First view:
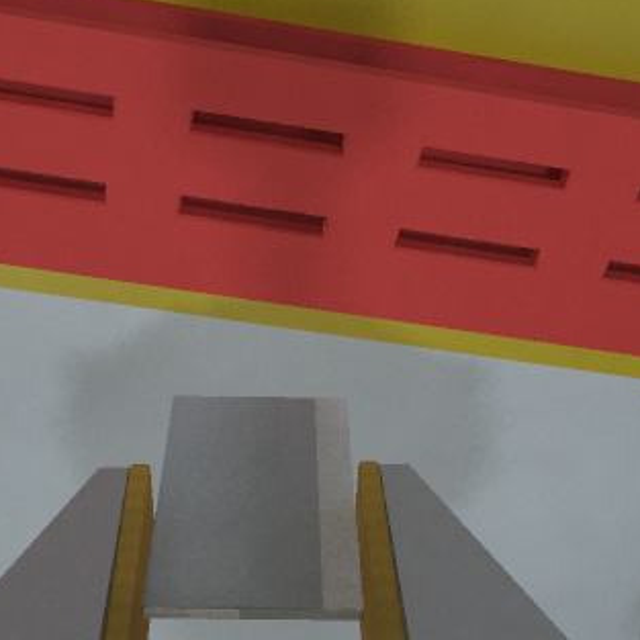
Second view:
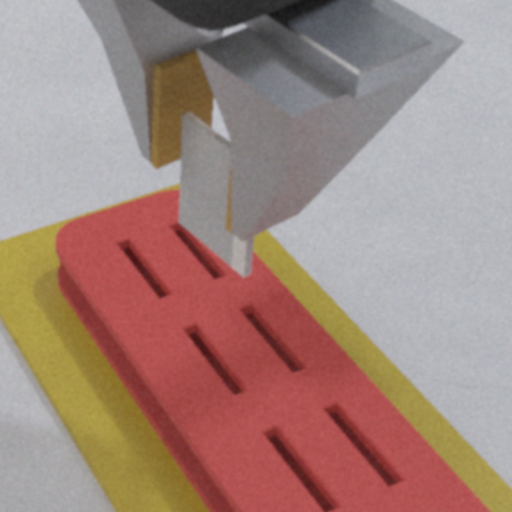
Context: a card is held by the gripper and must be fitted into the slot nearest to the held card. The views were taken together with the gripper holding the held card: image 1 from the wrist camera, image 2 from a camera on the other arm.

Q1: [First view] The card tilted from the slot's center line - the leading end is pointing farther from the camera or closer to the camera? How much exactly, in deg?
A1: 1.0 deg farther

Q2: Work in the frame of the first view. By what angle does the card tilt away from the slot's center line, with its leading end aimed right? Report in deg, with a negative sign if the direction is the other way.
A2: -0.7

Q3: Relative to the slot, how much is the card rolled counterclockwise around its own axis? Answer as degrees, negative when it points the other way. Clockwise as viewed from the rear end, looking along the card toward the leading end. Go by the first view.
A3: +8.9

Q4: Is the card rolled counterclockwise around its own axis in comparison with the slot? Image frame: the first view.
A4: yes

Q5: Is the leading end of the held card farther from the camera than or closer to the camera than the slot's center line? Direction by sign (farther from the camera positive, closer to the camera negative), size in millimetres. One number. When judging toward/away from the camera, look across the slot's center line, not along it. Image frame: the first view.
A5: +3.4

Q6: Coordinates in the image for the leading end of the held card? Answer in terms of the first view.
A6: (260, 401)

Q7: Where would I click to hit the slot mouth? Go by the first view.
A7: (252, 216)

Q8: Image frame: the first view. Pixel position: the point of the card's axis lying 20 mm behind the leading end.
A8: (255, 521)

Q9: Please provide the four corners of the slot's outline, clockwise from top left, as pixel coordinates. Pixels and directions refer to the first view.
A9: (181, 196), (327, 218), (323, 236), (178, 215)

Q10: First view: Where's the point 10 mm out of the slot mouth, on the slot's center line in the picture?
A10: (250, 250)

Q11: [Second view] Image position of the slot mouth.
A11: (214, 357)

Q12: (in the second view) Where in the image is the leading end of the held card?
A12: (213, 248)

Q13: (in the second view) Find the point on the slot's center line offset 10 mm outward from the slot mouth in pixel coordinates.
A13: (215, 329)

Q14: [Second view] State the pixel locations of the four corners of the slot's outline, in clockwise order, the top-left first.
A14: (183, 328), (196, 323), (248, 389), (234, 394)

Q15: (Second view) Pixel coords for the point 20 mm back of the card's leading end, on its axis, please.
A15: (217, 180)

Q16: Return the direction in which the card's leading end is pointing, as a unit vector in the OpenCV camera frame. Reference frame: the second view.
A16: [0.05, 0.83, 0.55]

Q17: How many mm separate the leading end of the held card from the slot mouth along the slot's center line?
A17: 40.4 mm

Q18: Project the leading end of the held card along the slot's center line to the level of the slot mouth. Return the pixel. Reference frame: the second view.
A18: (210, 370)

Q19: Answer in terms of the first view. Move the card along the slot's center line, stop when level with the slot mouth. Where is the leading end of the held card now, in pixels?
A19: (268, 234)

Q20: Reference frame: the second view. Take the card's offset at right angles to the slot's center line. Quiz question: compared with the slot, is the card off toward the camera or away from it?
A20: Toward it

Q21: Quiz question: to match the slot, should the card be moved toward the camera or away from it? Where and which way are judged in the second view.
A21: Away from it
